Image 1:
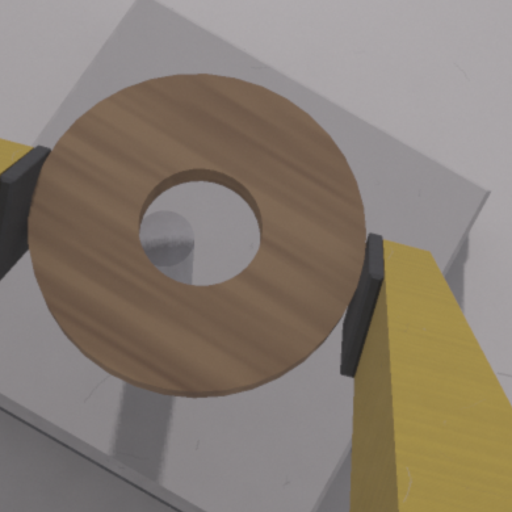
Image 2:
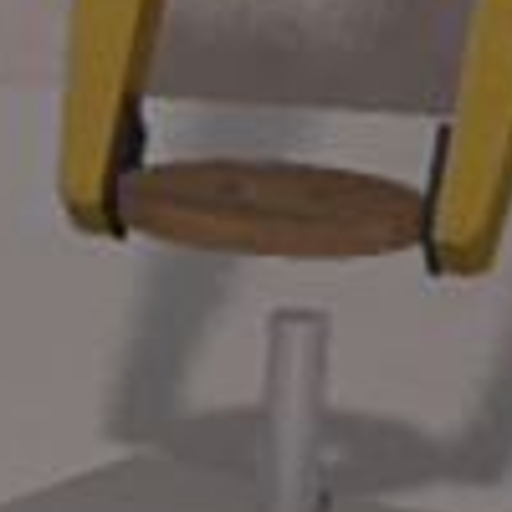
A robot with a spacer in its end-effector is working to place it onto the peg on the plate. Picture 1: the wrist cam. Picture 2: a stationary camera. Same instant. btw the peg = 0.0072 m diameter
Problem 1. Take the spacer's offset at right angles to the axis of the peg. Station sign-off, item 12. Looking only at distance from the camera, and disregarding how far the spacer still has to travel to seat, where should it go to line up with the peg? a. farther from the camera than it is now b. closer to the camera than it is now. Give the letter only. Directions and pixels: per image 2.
b
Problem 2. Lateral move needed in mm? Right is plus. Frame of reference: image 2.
4.3 mm
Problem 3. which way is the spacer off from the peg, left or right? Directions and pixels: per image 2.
left
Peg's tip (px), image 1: [164, 238]
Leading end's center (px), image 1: [200, 237]
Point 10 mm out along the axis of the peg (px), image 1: [164, 211]
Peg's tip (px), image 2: [300, 315]
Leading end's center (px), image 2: [271, 224]
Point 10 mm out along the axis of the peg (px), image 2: [306, 233]
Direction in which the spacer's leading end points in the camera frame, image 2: [-0.04, 0.97, 0.22]
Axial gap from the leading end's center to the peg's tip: 10.3 mm
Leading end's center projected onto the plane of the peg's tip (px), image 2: [265, 307]
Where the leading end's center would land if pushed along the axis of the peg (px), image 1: [198, 263]
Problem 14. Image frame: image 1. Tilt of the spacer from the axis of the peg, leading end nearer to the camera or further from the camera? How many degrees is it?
0 deg
